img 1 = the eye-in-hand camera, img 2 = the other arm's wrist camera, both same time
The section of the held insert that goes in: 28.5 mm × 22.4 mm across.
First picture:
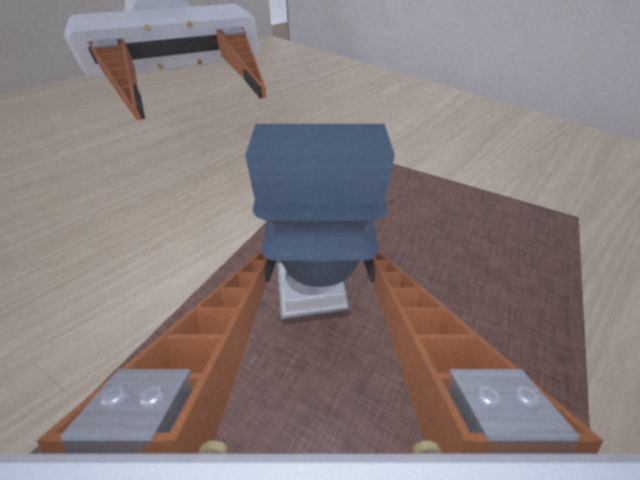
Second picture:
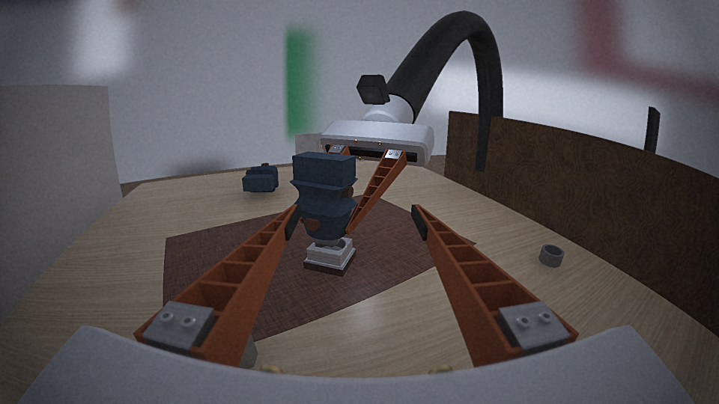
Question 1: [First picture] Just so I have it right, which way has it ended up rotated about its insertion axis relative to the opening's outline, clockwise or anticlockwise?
Clockwise
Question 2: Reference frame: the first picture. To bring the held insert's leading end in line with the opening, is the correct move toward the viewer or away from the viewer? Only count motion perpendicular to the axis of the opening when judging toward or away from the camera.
Away
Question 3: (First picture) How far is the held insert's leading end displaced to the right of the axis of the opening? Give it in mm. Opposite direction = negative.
+6
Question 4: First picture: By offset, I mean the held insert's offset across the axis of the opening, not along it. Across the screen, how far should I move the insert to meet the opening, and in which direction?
6 mm to the left
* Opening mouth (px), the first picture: (311, 272)
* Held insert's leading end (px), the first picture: (319, 274)
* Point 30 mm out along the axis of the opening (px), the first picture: (309, 240)
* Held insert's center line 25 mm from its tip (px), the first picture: (319, 248)
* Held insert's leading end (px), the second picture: (326, 241)
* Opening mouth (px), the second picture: (330, 243)
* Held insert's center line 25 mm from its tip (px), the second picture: (325, 220)
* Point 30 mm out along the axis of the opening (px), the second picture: (329, 217)
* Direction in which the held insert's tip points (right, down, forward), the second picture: [-0.01, 0.94, 0.35]
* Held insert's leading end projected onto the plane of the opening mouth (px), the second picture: (326, 241)
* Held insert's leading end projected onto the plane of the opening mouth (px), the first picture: (319, 274)
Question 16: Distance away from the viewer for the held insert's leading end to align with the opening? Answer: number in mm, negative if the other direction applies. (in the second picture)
-4
